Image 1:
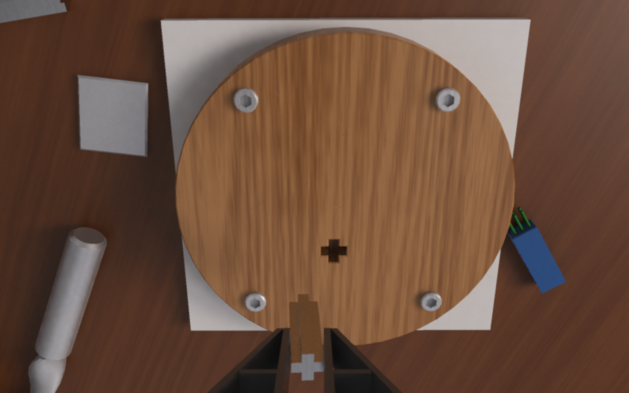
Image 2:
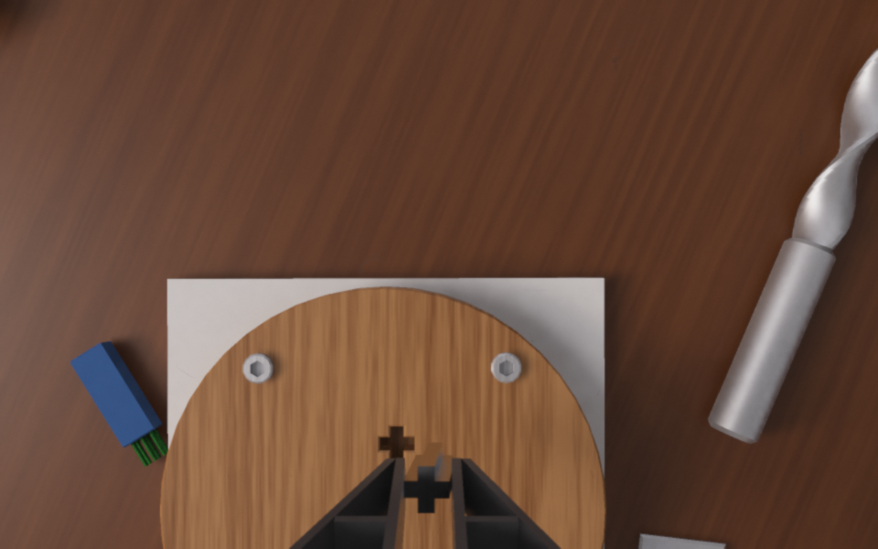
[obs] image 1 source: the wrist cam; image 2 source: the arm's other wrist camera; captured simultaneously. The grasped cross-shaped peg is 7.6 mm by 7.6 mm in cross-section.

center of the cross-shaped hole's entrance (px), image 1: [333, 251]
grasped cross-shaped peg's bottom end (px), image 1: [303, 306]
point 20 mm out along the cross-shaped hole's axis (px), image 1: [335, 285]
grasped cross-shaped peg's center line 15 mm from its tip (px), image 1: [305, 342]
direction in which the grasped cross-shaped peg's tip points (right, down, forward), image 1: [-0.06, -0.42, 0.91]
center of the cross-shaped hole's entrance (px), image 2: [396, 444]
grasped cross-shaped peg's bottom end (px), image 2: [435, 462]
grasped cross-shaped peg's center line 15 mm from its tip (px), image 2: [430, 478]
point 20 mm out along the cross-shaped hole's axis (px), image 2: [391, 464]
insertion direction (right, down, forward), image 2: [0.00, 0.00, 1.00]
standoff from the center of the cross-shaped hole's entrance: 27 mm
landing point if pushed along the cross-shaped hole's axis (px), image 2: [436, 434]
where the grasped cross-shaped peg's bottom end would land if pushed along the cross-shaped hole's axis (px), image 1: [304, 257]
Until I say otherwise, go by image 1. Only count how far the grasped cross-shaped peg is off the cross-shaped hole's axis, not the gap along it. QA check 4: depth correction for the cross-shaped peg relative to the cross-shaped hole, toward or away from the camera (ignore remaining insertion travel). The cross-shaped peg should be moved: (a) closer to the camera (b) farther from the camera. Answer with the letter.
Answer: a
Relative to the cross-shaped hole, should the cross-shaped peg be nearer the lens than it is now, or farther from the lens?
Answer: Nearer
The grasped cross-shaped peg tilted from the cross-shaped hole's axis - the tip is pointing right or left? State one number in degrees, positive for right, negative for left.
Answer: -3
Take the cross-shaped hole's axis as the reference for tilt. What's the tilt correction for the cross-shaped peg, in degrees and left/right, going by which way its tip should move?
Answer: 3° right
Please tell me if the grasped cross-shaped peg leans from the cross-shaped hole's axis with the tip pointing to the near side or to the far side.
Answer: near side
